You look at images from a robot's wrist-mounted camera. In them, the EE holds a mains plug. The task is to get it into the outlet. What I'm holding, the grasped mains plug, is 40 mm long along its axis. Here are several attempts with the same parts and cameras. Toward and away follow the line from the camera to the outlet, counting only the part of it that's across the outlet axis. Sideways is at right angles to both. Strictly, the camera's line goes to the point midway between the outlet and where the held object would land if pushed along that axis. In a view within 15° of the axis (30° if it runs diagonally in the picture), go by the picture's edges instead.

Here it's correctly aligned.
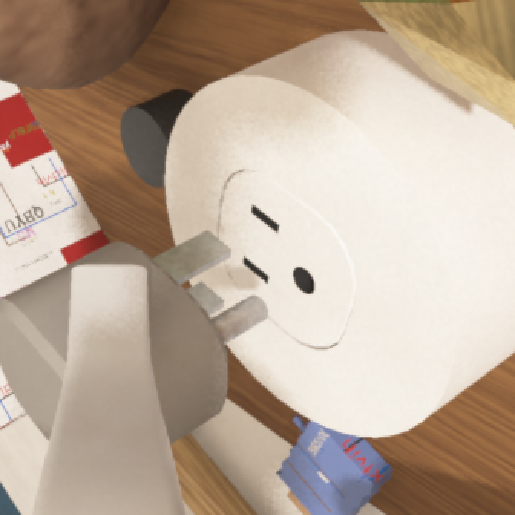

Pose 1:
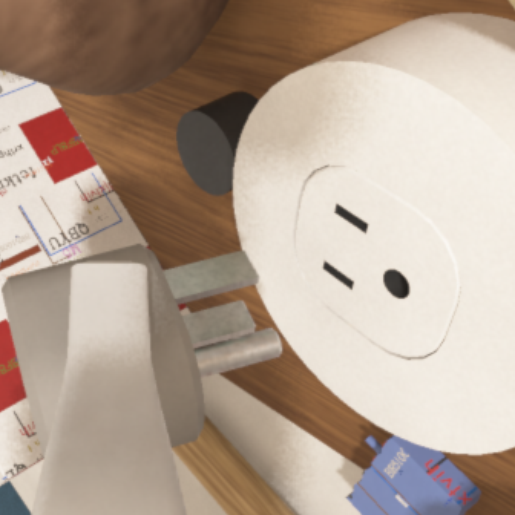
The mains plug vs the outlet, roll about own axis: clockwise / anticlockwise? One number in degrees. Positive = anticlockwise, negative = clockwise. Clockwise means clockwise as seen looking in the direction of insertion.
-3
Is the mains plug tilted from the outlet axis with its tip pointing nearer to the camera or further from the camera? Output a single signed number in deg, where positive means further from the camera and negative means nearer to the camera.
-16
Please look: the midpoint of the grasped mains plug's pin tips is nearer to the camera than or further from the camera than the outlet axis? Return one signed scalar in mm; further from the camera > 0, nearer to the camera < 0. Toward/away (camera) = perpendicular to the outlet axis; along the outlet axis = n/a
6.6
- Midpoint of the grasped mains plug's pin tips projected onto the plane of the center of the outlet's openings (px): x=340, y=268

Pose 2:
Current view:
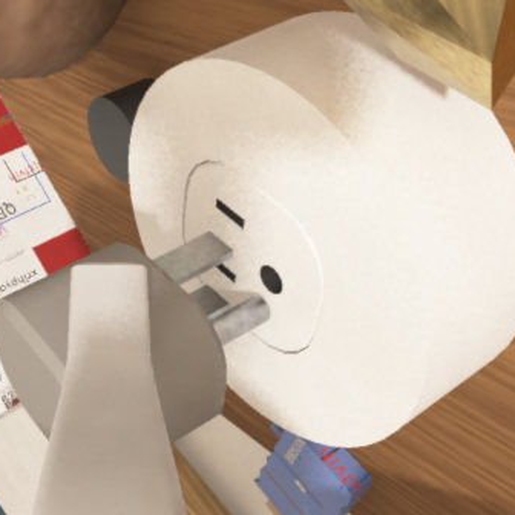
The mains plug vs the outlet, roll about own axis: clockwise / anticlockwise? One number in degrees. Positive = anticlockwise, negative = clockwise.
3
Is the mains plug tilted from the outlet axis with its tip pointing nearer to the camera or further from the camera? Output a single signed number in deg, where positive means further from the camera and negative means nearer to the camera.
-2
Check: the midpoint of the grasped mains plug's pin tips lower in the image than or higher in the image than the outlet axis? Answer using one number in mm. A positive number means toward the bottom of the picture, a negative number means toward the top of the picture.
3.6
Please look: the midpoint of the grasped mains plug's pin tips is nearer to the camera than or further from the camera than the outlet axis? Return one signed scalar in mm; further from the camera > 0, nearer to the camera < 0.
5.3
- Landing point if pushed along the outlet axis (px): x=242, y=285

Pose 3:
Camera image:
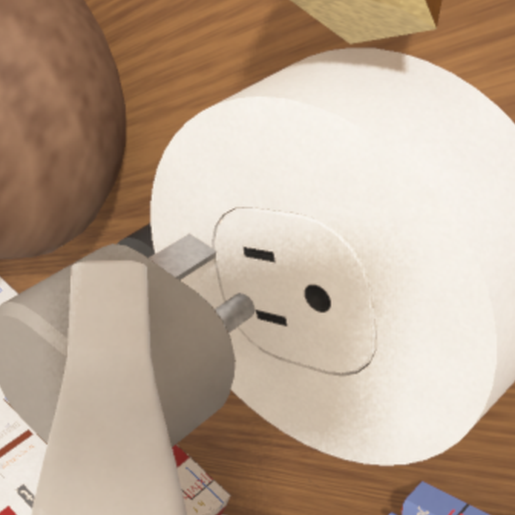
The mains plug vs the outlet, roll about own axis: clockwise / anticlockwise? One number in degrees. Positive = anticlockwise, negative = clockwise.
-25
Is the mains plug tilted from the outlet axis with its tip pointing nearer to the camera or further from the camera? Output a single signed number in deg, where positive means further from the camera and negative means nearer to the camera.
3
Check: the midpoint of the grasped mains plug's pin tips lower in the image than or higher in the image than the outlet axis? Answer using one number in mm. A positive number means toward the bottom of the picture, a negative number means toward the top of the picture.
-7.7
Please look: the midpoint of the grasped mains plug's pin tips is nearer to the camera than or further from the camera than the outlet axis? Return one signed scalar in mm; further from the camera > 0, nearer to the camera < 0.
8.9
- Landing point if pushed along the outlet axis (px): x=235, y=275

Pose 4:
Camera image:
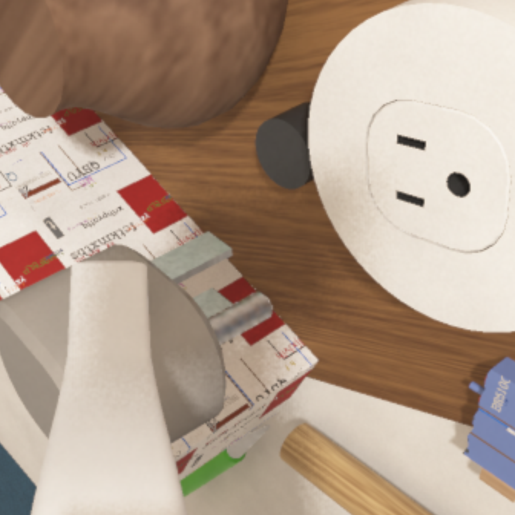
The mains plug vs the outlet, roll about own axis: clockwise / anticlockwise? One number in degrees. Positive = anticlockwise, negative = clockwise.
-8
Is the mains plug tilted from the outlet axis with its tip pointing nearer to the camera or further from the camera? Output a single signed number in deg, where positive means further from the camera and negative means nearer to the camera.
-5
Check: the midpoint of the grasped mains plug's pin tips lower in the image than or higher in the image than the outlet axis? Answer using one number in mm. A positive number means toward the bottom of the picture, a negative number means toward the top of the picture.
-0.7
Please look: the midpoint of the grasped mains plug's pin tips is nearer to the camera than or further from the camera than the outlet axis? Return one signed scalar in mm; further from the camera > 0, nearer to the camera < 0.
-2.4
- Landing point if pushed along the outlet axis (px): x=438, y=169

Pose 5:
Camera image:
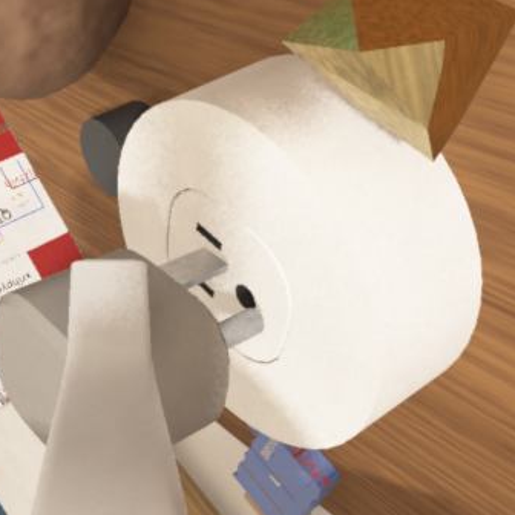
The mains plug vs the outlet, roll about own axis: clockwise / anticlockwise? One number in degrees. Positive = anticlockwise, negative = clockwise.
7
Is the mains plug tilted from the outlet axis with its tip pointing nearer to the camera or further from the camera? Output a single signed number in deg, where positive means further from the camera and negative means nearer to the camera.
7
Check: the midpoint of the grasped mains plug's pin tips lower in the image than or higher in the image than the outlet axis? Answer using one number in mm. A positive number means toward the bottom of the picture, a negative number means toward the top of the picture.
4.5
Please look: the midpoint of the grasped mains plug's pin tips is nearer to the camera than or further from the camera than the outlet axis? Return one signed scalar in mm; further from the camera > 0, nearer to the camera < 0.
-4.1
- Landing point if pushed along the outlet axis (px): x=246, y=293
